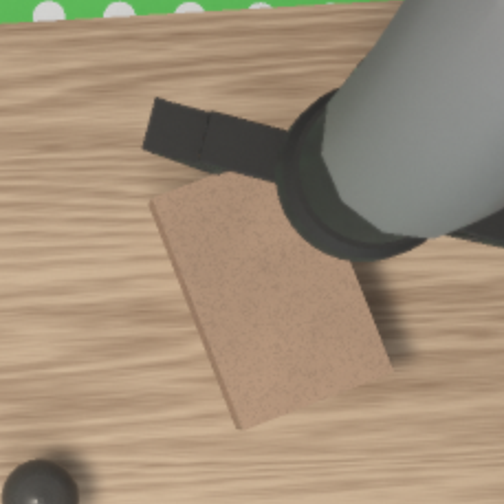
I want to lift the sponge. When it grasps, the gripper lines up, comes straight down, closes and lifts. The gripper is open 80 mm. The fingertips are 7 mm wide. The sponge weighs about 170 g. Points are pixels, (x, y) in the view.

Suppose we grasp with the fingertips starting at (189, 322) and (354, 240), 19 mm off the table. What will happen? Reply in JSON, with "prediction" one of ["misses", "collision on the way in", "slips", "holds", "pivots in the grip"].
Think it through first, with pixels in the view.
Way in: clear.
The fingers overlap it by 11 mm from their tips.
Width at the pads: 69 mm
Once gripped, the pads press on it about 5° from head-on.
Weight: about 170 g
Center of mass: (268, 286), 1 mm horizontally from the middle of where it's gripped
The pads can hold that.
Answer: {"prediction": "holds"}
